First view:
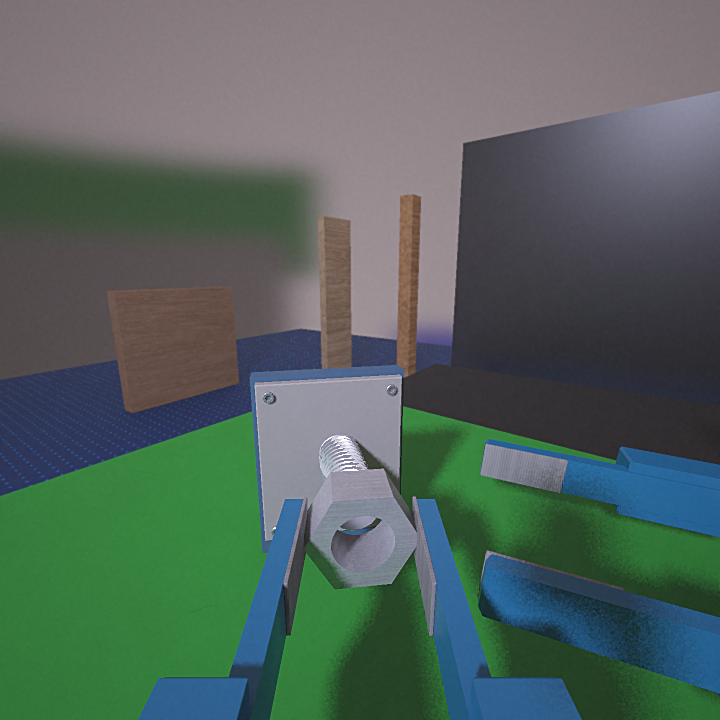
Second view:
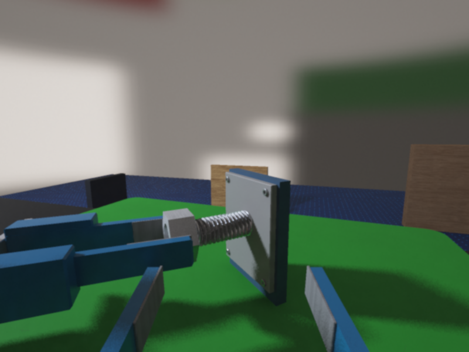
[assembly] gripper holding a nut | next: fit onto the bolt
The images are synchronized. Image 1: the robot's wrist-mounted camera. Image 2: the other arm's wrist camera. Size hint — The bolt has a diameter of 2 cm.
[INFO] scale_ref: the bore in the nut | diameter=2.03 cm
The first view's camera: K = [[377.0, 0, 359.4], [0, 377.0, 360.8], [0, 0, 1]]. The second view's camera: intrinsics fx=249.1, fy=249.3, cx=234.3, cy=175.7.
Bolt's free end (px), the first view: (356, 507)
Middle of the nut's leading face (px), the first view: (357, 510)
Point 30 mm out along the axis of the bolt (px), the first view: (376, 571)
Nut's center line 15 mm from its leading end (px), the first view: (362, 539)
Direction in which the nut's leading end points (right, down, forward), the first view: [-0.12, -0.24, 0.96]
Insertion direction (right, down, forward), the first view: [-0.20, -0.23, 0.95]
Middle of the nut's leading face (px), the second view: (191, 234)
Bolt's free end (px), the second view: (193, 233)
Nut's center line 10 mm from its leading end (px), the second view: (177, 236)
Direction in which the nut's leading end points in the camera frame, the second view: [0.91, -0.09, 0.41]
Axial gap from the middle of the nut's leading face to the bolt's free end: 1.5 mm
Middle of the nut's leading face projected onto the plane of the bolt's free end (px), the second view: (193, 233)
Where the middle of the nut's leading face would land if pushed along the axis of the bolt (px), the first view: (356, 507)

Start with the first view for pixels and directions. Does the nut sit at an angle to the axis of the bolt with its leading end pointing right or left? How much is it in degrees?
Right, 4°

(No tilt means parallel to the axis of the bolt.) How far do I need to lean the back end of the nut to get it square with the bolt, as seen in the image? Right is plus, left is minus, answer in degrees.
4°

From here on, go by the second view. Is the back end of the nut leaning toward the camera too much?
No

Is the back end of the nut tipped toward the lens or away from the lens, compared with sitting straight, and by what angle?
Away from the lens, 4°
